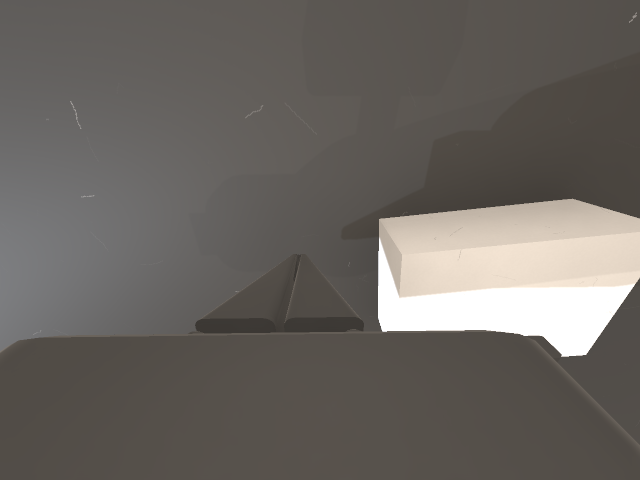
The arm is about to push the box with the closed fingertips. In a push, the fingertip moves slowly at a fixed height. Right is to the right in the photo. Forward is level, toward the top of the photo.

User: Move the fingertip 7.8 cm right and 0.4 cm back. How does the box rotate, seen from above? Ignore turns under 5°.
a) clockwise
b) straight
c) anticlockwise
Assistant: a

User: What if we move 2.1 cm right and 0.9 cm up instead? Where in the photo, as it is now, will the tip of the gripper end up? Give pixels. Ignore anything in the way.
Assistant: [345, 270]

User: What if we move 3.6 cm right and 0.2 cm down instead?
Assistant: [373, 256]
